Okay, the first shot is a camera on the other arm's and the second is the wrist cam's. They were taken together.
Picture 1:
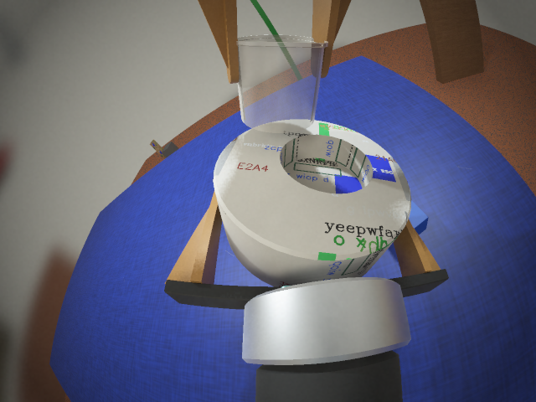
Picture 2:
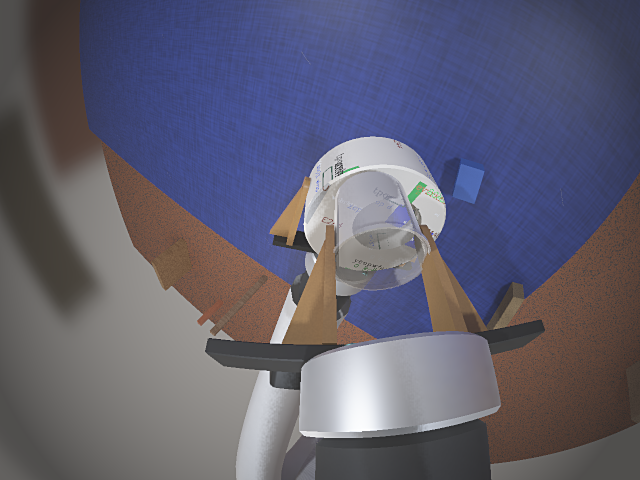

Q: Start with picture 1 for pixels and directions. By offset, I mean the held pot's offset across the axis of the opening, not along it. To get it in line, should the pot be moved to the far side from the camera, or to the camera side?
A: To the camera side, 19.9 mm.
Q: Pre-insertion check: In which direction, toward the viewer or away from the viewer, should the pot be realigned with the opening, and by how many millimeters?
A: Toward the viewer, 19.9 mm
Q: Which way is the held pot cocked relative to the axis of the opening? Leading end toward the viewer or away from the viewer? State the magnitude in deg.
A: 0°
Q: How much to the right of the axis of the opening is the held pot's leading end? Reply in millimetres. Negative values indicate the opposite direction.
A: -28.6
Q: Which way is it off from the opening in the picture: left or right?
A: Left
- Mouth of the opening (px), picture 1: (327, 159)
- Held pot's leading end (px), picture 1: (277, 115)
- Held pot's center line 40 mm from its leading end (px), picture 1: (279, 43)
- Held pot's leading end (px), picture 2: (370, 201)
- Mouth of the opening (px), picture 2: (387, 226)
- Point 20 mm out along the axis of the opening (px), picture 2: (392, 248)
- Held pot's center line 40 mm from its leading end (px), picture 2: (380, 257)
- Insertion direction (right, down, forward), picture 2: [0.02, -0.74, 0.68]
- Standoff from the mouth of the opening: 11.5 mm
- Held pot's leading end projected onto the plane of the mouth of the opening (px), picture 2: (368, 189)
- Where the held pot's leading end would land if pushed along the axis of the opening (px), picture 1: (277, 133)
